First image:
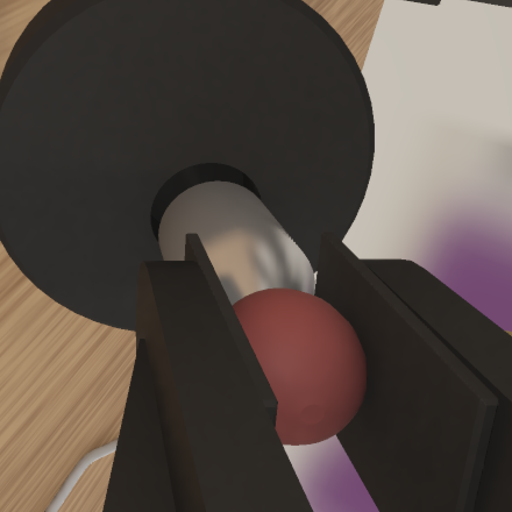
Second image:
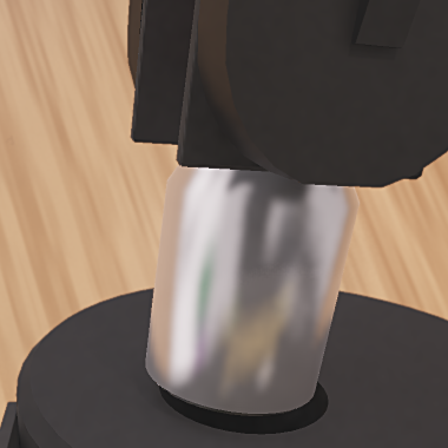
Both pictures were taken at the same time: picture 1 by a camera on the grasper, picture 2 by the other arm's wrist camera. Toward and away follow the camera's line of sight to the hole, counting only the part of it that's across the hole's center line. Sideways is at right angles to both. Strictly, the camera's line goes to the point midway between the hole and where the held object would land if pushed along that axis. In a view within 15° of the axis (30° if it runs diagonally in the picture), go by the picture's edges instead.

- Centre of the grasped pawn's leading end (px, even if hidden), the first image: [213, 232]
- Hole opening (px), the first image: [206, 214]
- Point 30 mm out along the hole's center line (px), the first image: [273, 353]
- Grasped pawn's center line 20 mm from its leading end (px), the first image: [253, 306]
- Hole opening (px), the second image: [241, 388]
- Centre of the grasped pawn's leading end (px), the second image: [227, 376]
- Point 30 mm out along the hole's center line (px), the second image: [279, 42]
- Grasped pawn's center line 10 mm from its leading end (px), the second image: [245, 273]
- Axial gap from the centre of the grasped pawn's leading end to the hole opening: 1.9 mm
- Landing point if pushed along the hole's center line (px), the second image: [226, 394]
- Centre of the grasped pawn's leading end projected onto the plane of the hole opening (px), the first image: [210, 226]
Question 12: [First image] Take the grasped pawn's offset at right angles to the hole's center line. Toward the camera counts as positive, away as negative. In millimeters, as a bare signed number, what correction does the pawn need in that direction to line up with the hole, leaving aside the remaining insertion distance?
2.0
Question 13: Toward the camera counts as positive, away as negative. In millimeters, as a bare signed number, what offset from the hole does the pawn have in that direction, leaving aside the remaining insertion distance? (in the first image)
-2.0
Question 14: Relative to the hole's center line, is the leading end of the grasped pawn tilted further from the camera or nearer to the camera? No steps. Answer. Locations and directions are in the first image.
Further
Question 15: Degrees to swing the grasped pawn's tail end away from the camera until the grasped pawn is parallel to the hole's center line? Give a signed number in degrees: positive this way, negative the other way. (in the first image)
5
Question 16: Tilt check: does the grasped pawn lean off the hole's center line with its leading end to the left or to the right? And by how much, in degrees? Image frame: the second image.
4° left
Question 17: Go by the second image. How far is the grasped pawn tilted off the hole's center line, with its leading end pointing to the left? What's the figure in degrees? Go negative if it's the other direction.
4
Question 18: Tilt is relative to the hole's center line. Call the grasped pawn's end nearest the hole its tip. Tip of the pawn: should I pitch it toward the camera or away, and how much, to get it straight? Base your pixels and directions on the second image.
Away, 3°
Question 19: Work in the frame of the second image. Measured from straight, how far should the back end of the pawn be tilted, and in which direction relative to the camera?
3°, toward the camera
